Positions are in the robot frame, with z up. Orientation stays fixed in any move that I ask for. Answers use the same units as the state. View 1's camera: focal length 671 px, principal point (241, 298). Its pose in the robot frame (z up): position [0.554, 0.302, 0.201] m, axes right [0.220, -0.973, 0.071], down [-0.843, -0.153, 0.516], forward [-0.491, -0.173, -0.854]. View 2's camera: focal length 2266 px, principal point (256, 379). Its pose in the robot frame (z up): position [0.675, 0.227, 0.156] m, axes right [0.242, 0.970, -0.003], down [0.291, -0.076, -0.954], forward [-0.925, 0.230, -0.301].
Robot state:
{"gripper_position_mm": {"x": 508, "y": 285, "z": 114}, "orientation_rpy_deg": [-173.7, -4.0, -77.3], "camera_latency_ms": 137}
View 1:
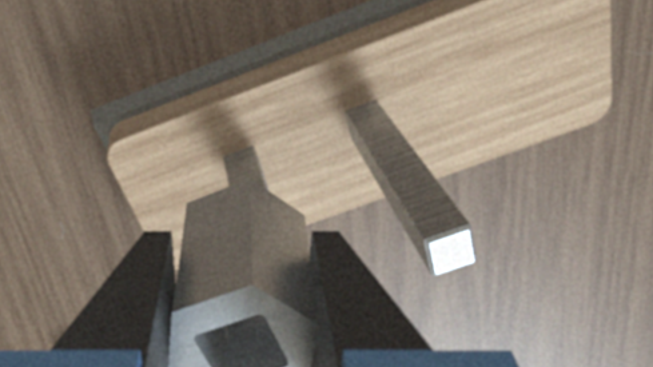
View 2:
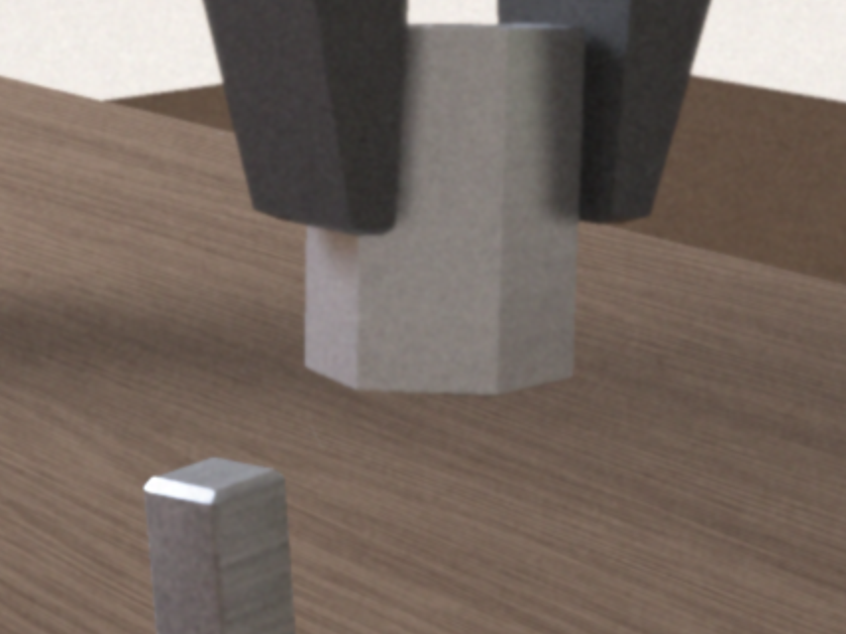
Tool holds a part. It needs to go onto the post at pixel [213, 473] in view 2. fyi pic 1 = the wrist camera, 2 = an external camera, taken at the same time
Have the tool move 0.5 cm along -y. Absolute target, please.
{"x": 508, "y": 280, "z": 114}

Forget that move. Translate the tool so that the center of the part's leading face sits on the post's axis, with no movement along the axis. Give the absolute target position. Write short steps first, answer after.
Now at {"x": 508, "y": 285, "z": 114}
Move by {"x": -23, "y": -14, "z": -2}
x: 508 - 23 = 485
y: 285 - 14 = 271
z: 114 - 2 = 112
Final answer: {"x": 485, "y": 271, "z": 112}
